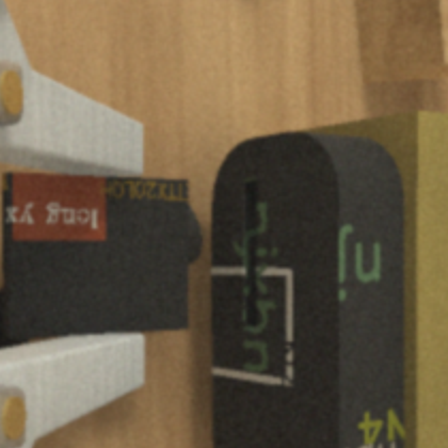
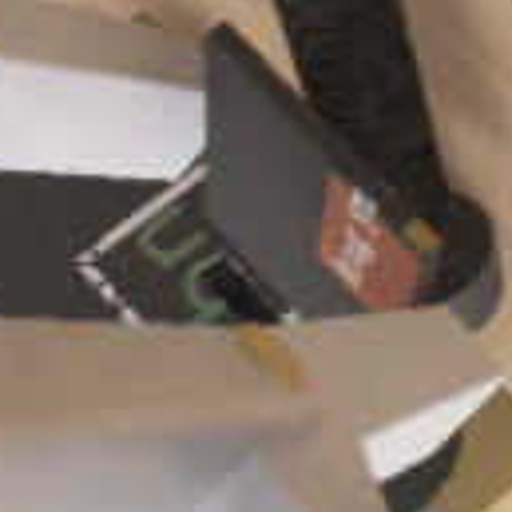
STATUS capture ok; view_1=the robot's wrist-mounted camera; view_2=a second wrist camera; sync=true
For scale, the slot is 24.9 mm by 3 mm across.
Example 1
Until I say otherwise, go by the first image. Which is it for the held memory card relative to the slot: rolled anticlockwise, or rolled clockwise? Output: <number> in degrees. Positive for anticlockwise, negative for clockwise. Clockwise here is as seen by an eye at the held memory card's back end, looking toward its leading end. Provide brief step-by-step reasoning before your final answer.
Across its leading end, its midline runs from (185, 180) to (186, 329)
Matched to the slot, that would run from (185, 180) to (186, 329)
So it's rolled about 0°
So: 0
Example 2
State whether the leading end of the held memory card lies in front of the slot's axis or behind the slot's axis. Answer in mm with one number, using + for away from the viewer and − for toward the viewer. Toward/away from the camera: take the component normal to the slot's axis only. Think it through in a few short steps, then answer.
The first image: leading end at (185, 254), slot at (250, 254)
The second image: leading end at (299, 301), slot at (293, 352)
Let g be the gap along the axis, d the offset away from the first image's camera, and s the offset downward in the first image
s ≈ 0.0 mm
In the first image it looks 10.3 mm out along the axis: 0.77 g + 0.64 d = 10.3
In the second image it looks -0.1 mm across the axis (right is positive): 0.66 d - 0.75 s = -0.1
Solving: g = 13.5 mm, d = -0.2 mm
So: -0.2
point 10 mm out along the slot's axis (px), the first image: (202, 254)
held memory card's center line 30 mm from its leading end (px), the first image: (17, 255)
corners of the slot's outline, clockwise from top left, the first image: (244, 181), (255, 179), (256, 328), (244, 327)
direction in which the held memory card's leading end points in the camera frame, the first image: [0.85, -0.02, 0.52]
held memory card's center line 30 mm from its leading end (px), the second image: (319, 147)
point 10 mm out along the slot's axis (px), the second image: (299, 314)
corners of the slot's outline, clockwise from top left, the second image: (199, 271), (222, 253), (391, 437), (368, 456)
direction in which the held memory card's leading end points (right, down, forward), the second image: [-0.05, 0.39, 0.92]
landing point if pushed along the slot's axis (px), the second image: (292, 354)
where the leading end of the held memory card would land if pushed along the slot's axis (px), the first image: (250, 254)
